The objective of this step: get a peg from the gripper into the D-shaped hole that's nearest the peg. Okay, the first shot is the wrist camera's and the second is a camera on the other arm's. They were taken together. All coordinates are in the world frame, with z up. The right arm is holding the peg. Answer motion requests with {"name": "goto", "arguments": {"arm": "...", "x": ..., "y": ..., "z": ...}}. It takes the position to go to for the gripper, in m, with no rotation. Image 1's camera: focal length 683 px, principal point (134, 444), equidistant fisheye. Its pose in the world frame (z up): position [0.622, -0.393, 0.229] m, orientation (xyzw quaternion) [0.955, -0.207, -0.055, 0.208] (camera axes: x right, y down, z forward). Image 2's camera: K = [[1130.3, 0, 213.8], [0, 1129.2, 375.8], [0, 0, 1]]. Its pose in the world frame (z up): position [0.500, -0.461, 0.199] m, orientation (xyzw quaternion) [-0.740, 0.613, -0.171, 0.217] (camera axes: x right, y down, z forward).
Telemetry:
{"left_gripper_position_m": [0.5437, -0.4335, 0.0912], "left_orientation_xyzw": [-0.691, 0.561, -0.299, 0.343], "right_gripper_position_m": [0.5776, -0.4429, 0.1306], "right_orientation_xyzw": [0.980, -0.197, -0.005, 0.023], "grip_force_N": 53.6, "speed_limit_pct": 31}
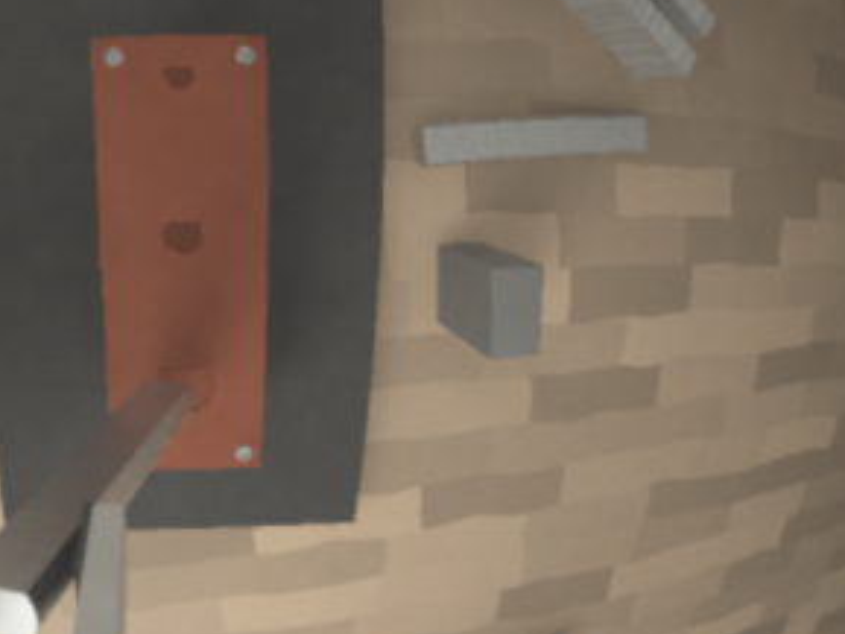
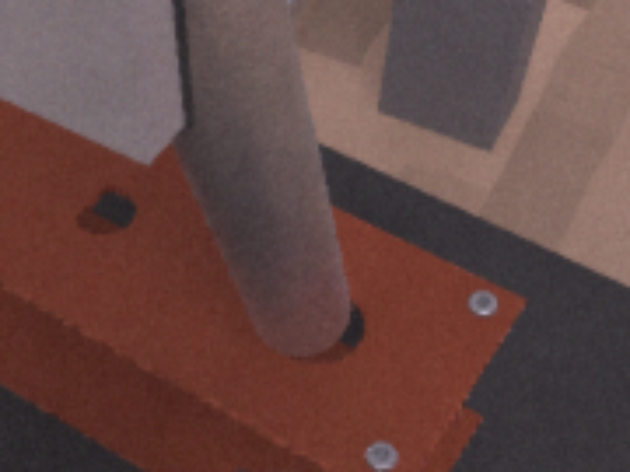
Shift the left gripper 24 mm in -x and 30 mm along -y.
{"name": "goto", "arguments": {"arm": "left", "x": 0.5197, "y": -0.4635, "z": 0.0912}}

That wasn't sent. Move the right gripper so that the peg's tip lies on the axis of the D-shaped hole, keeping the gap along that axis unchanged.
{"name": "goto", "arguments": {"arm": "right", "x": 0.5823, "y": -0.4451, "z": 0.1306}}
